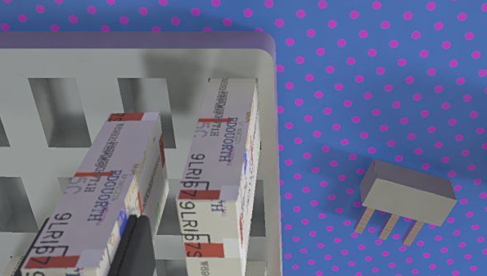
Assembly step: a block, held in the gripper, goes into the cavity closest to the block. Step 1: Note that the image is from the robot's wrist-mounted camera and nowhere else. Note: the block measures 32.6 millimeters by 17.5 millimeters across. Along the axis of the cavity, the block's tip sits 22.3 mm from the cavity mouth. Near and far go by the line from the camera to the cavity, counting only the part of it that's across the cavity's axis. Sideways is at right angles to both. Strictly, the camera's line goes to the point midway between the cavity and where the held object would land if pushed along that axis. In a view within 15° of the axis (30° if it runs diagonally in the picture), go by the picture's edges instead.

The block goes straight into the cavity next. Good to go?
Not yet. Swing the block's rear end 8° away from the camera, pivoting on its leading end. Move the block 0.0028 m left. Then push it straight in.
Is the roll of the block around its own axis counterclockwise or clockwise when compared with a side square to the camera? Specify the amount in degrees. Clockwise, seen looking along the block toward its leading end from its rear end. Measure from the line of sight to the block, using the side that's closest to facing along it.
25° counterclockwise
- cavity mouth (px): (147,114)
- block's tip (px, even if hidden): (140,152)
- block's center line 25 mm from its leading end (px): (124,192)
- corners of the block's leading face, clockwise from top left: (111,113), (158,112), (167,188), (123,189)
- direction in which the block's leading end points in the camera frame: [-0.01, -0.40, 0.92]
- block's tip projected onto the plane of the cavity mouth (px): (154,116)
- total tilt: 8°
